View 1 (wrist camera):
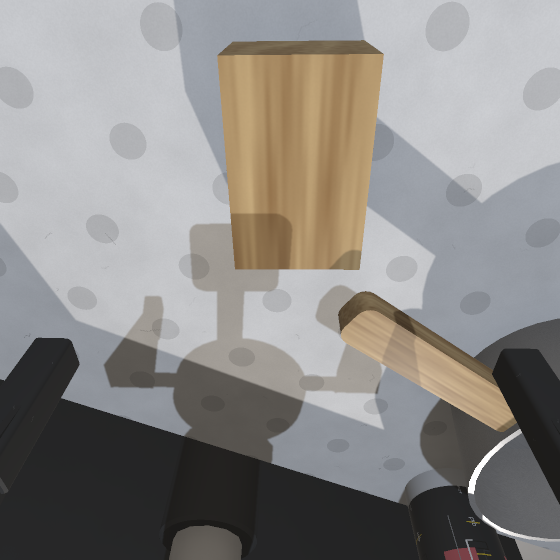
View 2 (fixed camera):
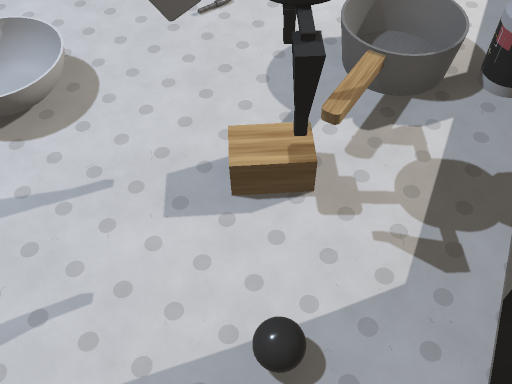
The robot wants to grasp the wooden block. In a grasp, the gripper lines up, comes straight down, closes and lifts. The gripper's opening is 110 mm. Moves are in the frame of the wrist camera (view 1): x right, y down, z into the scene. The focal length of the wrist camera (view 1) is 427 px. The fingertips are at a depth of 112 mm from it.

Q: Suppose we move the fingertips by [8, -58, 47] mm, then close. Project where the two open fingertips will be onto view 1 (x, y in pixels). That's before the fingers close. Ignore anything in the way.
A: [158, 176] and [453, 181]

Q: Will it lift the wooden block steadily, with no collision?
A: No
